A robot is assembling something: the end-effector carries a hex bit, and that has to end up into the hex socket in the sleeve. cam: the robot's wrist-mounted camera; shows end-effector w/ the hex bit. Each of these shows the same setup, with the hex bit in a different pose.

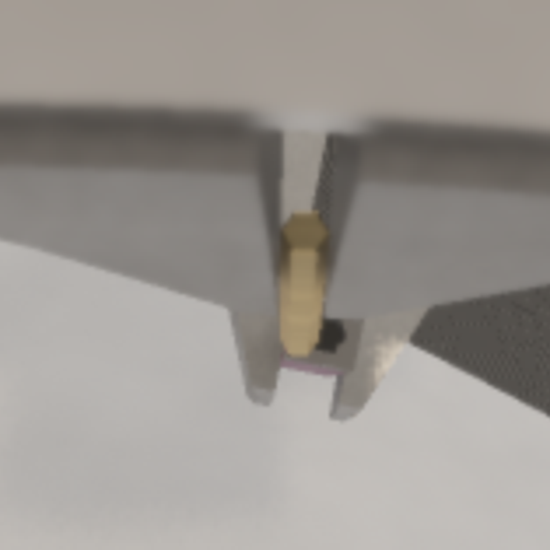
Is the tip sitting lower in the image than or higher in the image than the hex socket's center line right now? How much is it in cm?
Lower, 0.1 cm
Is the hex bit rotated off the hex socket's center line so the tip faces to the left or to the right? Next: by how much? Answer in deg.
Right, 4°
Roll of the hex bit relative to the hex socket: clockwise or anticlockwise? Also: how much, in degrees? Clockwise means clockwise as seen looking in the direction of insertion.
Anticlockwise, 8°
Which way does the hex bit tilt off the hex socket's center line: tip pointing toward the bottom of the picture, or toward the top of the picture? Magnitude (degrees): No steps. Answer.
Down, 11°
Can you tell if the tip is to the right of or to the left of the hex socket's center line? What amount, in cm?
Left, 0.3 cm
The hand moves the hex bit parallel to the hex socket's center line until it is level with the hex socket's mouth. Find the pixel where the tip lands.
(294, 342)

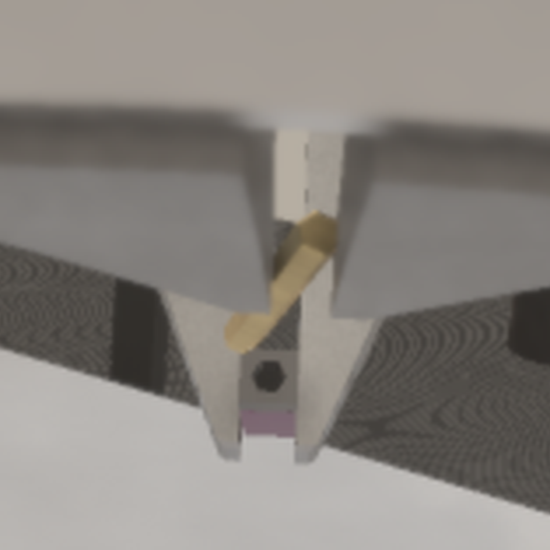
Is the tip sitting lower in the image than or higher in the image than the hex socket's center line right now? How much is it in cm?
Lower, 0.2 cm
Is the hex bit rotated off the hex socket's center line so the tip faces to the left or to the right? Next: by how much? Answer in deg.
Left, 12°
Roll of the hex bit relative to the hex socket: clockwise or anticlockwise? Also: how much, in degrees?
Clockwise, 19°
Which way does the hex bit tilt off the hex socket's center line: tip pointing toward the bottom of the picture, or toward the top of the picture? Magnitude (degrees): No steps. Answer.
0°
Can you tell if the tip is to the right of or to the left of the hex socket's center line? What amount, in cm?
Left, 0.2 cm
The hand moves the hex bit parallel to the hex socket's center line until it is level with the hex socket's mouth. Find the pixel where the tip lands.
(248, 392)

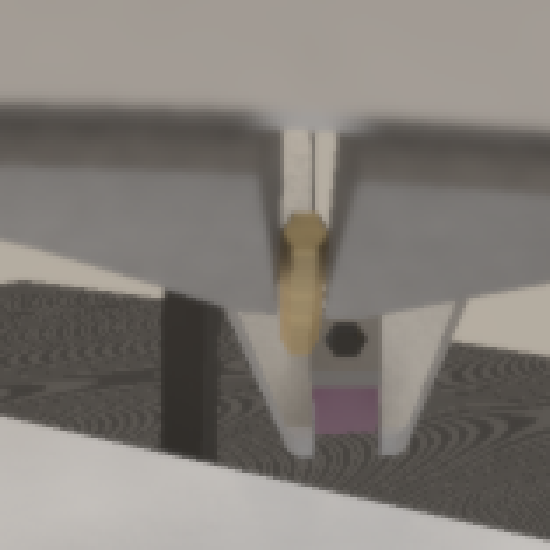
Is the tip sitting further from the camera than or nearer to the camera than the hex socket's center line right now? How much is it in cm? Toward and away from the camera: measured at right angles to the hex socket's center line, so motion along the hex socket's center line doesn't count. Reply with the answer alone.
0.0 cm
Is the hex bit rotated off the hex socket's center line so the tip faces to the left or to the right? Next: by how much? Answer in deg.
Left, 3°
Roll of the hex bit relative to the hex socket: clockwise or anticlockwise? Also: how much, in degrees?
Clockwise, 1°
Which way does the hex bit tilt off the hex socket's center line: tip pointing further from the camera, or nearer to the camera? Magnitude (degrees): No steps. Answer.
Further, 5°
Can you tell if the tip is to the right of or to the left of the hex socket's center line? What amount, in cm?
Left, 0.4 cm
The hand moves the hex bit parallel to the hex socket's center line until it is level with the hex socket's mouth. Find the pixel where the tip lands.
(299, 340)

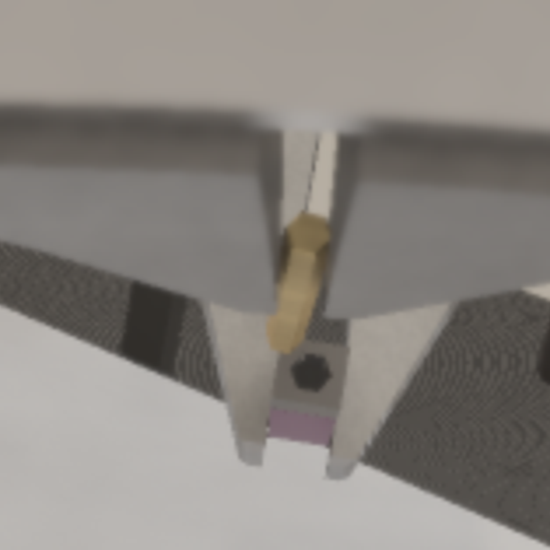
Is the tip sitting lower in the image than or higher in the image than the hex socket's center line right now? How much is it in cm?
Higher, 0.3 cm
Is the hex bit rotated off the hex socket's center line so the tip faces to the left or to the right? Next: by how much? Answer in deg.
Left, 2°
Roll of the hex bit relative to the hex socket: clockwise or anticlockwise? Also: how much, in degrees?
Clockwise, 5°
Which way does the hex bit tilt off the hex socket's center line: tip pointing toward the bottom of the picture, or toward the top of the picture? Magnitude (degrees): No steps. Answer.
0°
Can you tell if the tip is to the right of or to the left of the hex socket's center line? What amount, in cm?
Left, 0.3 cm
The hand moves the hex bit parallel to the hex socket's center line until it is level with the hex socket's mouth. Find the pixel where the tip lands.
(283, 345)

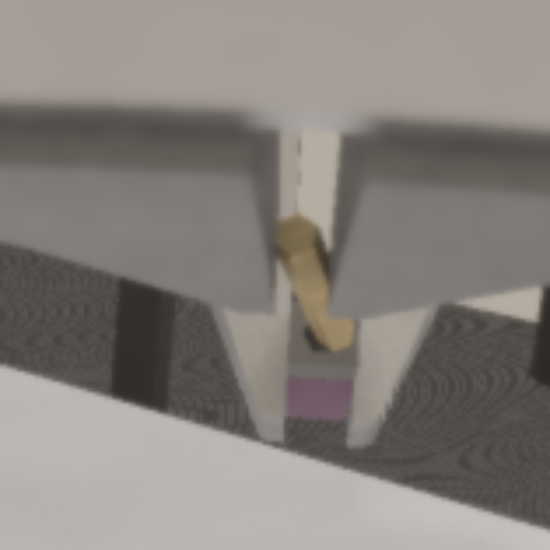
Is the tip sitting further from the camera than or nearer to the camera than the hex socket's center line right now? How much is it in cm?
0.0 cm
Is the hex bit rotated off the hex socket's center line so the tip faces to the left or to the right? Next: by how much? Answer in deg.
Right, 7°
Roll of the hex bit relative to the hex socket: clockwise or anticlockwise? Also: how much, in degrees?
Anticlockwise, 23°
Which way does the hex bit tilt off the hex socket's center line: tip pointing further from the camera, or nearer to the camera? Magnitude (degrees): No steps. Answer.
Further, 5°
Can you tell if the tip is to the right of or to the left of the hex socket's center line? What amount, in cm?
Right, 0.1 cm
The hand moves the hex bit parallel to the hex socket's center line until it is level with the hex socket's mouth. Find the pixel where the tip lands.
(335, 339)

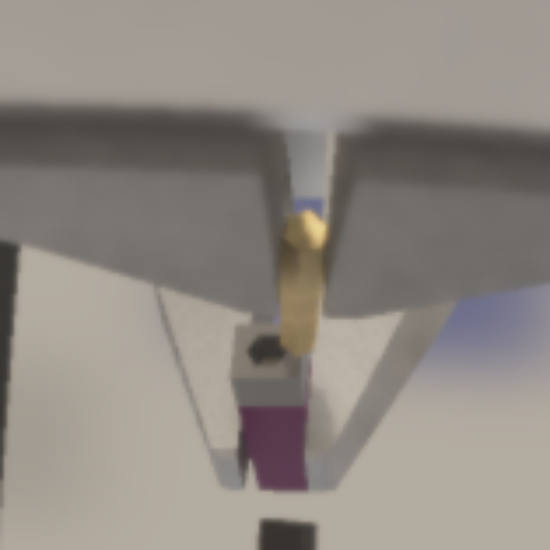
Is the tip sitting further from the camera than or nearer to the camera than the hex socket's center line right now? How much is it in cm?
Nearer, 0.1 cm
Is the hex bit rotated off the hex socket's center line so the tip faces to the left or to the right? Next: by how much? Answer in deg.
Left, 3°
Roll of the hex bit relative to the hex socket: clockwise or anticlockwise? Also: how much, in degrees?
Anticlockwise, 20°
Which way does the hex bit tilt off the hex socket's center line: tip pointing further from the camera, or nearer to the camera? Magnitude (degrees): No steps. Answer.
Further, 21°
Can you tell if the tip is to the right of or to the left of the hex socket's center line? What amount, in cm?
Right, 0.3 cm
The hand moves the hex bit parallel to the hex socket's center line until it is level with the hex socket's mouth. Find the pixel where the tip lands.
(301, 353)

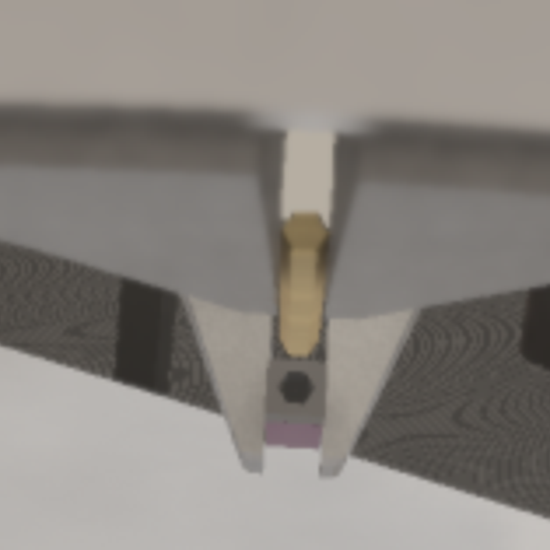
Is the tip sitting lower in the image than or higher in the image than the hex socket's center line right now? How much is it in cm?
0.0 cm
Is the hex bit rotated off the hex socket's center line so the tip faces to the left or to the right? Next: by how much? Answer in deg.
0°
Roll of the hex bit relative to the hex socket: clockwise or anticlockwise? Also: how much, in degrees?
0°
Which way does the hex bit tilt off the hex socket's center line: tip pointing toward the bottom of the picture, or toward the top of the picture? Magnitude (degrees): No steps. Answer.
0°
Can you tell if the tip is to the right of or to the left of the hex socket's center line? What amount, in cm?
0.0 cm
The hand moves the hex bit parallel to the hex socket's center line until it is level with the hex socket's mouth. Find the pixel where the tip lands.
(296, 387)

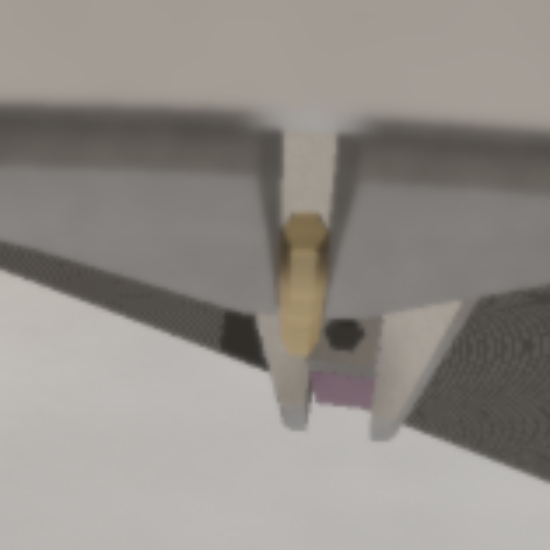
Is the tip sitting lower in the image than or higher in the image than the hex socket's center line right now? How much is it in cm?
Lower, 0.1 cm
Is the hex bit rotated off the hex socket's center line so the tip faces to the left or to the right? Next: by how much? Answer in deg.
Left, 4°
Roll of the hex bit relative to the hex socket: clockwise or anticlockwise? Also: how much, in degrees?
Anticlockwise, 5°
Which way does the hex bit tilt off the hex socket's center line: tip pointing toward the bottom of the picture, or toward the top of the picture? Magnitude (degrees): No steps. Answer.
0°
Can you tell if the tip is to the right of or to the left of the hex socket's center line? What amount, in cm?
Left, 0.4 cm
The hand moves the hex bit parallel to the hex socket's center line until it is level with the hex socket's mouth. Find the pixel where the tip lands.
(301, 347)
